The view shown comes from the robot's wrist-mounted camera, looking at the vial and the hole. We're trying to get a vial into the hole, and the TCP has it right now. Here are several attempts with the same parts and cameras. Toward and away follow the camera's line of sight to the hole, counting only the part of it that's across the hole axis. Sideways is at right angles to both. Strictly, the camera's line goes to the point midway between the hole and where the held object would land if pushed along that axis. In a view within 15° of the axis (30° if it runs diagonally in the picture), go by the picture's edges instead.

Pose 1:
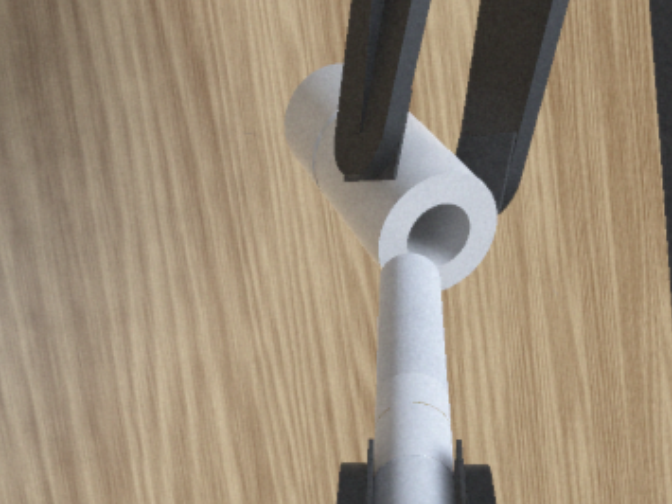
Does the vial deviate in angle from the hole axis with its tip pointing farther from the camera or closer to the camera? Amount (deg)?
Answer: 17° farther
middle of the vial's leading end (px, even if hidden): x=409, y=278
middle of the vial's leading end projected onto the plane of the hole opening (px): x=394, y=258

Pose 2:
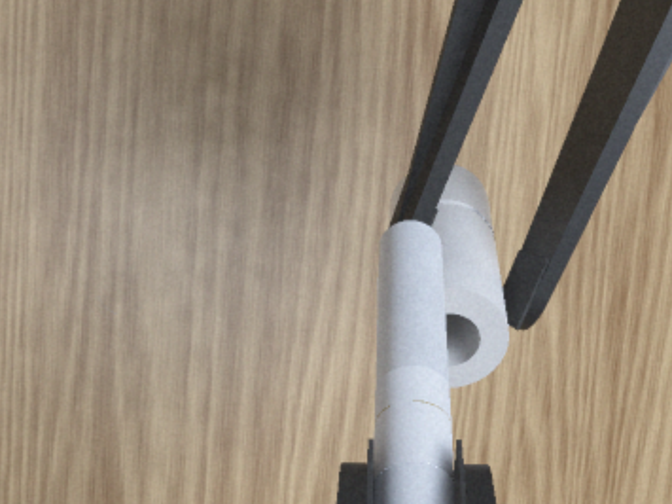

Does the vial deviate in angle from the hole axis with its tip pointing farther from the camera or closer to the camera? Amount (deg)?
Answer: 6° closer

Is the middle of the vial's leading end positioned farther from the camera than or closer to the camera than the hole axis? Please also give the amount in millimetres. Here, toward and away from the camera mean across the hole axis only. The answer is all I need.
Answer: 28.7 mm closer
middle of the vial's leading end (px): x=410, y=244
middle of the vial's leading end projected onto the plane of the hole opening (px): x=409, y=224

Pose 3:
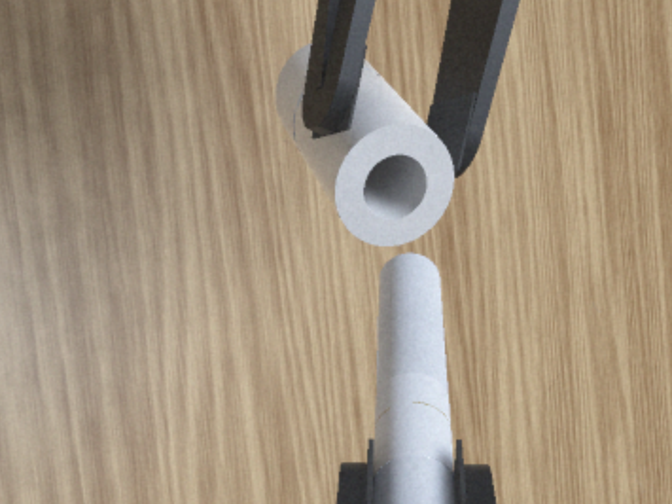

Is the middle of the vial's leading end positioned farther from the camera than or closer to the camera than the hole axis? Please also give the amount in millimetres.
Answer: 2.8 mm farther
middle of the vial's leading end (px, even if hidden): x=409, y=278
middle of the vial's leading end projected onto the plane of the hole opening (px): x=371, y=221

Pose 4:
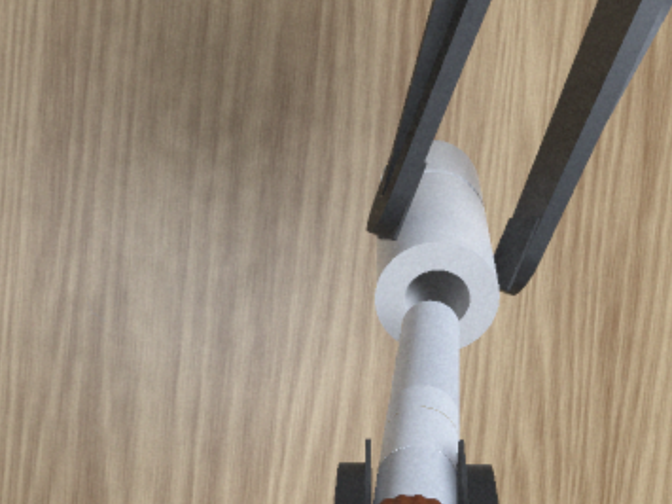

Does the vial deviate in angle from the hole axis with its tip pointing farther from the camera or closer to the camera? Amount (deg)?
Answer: 9° farther

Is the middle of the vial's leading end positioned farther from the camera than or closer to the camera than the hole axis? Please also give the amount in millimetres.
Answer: 0.2 mm closer
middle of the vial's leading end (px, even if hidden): x=430, y=326
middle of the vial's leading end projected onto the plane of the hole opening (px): x=428, y=299

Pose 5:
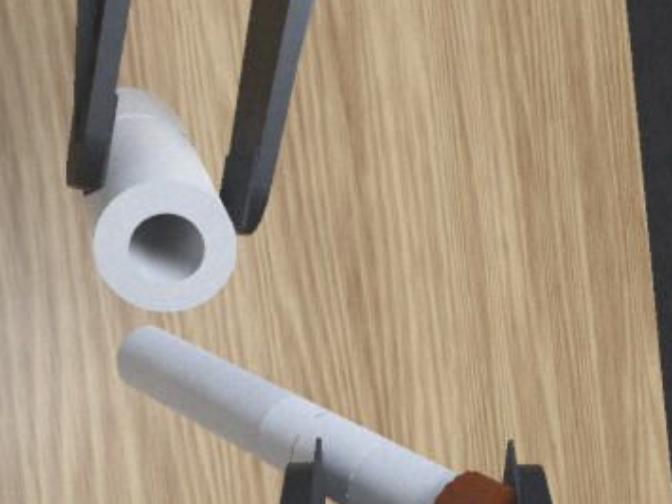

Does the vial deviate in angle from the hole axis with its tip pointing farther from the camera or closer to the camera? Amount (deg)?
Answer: 2° farther

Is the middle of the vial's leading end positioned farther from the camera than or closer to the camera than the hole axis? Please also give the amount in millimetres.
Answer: 11.1 mm farther
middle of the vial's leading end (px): x=142, y=355
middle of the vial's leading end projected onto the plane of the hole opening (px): x=130, y=311
